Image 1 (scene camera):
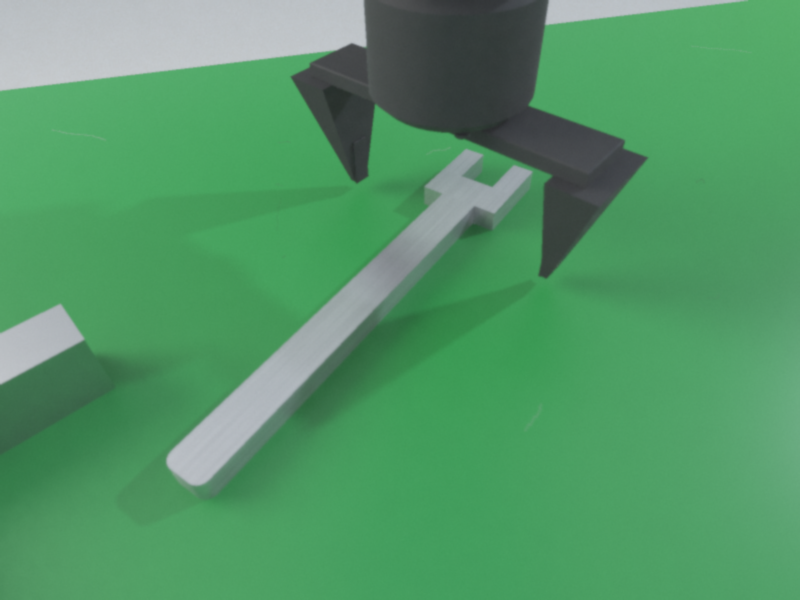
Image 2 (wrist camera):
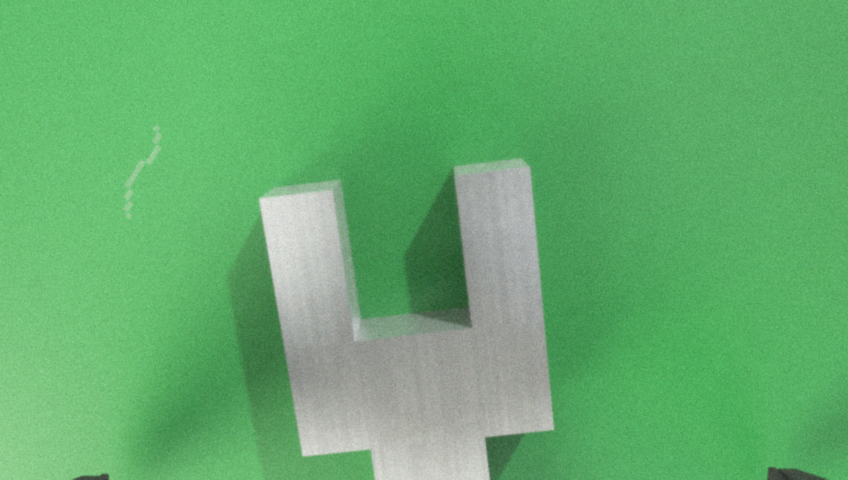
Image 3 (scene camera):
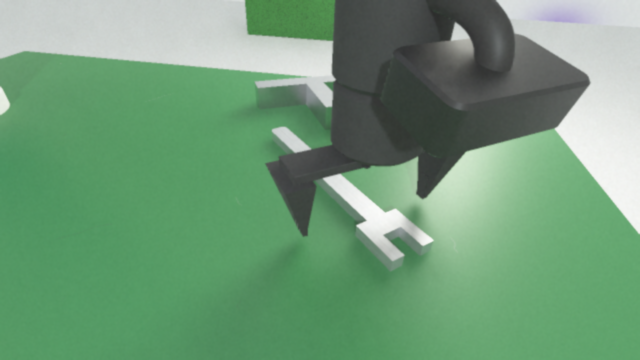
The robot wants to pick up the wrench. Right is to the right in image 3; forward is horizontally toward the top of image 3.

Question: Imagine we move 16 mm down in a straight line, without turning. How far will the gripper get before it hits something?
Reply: About 6 mm
